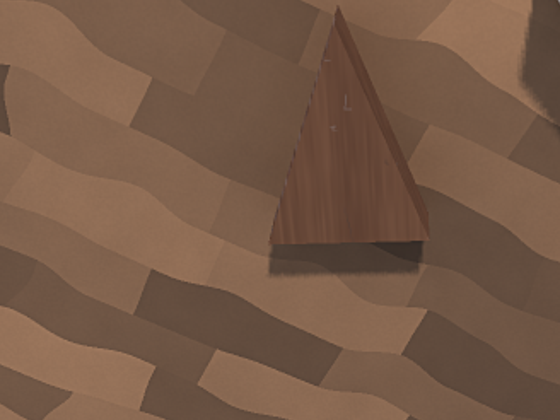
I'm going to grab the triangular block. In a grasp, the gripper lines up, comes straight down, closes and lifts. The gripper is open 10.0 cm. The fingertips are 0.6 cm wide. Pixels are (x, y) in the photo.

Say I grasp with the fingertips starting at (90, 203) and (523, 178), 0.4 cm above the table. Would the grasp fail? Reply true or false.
false
